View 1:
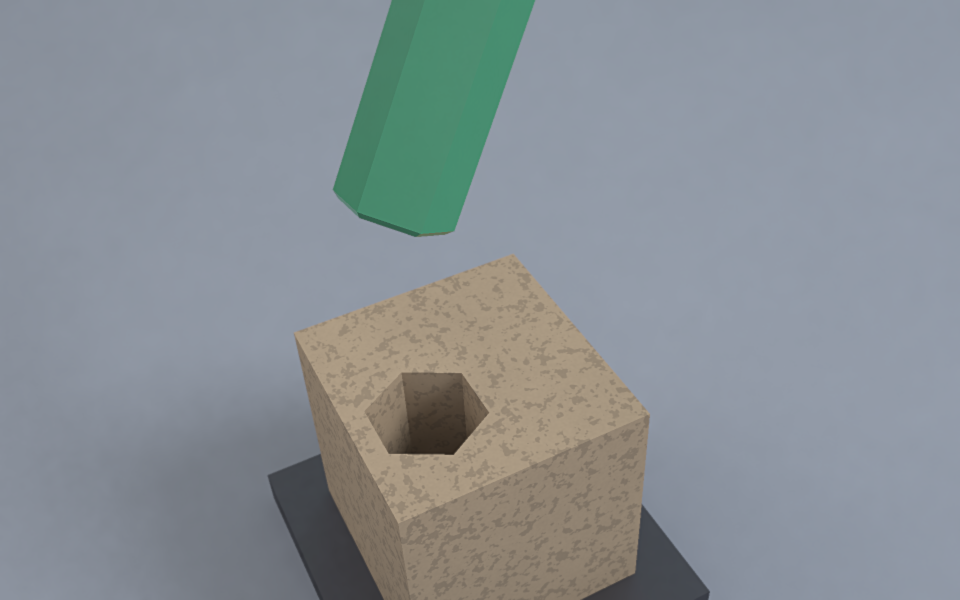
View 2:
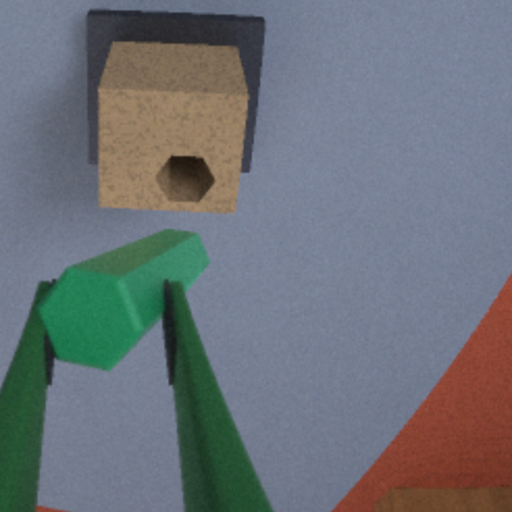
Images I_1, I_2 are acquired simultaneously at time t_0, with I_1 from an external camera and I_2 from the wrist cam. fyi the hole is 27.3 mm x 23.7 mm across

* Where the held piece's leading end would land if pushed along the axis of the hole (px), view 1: (416, 409)
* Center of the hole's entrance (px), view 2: (185, 179)
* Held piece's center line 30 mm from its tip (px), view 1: (443, 59)
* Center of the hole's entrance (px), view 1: (426, 412)
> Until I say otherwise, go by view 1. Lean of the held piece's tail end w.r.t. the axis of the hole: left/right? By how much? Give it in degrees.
Right, 25°
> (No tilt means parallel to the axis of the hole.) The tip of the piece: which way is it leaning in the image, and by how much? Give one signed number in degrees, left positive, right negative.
25°
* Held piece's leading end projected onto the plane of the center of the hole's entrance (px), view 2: (181, 182)
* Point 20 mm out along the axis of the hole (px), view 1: (418, 346)
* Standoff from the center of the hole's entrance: 53.0 mm
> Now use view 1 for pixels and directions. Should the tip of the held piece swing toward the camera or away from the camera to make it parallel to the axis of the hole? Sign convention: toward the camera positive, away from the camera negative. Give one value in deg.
-22
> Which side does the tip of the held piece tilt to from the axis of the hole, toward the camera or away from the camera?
Toward
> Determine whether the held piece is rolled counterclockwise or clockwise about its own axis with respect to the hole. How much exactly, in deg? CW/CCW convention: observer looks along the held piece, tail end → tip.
Clockwise, 1°
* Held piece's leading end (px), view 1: (391, 216)
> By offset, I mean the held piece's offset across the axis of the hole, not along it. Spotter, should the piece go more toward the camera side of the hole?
Yes
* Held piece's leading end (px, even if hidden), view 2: (179, 257)
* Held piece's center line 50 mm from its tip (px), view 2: (150, 277)
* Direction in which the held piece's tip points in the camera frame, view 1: [-0.33, 0.90, 0.27]
